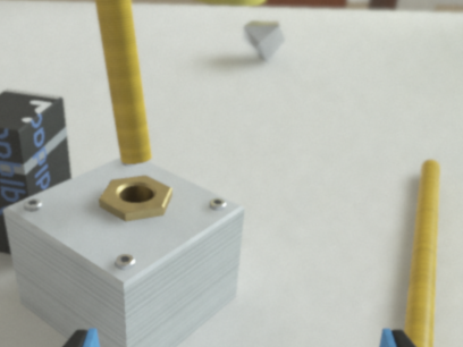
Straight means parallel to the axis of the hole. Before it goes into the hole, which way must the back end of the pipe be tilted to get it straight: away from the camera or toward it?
The back end must be tilted 8° toward the camera.

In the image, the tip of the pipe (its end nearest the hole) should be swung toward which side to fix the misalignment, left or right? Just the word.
left

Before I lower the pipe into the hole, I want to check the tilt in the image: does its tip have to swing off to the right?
No
